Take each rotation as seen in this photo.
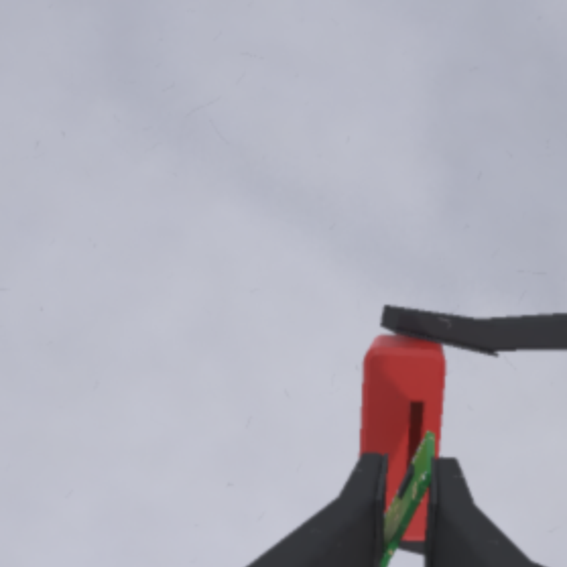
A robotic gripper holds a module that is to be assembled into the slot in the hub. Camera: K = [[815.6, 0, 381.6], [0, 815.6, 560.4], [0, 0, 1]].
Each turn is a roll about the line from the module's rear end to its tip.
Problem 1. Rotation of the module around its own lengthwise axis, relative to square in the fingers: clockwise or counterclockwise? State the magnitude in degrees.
Clockwise, 22°
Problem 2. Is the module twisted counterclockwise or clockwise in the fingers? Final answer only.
Clockwise
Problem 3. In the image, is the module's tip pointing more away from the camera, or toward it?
Away
